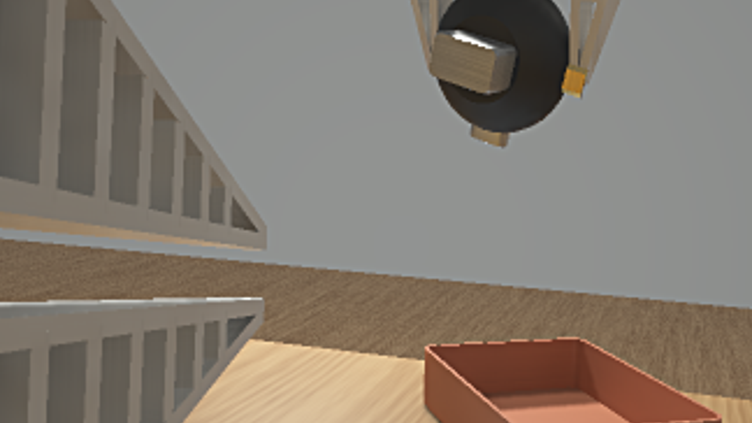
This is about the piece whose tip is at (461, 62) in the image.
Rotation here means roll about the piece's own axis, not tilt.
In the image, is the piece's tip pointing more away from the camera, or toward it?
Toward
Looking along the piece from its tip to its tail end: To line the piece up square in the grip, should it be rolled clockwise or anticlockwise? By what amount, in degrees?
Anticlockwise, 11°
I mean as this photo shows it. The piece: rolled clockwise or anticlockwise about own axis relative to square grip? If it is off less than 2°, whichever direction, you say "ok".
Clockwise
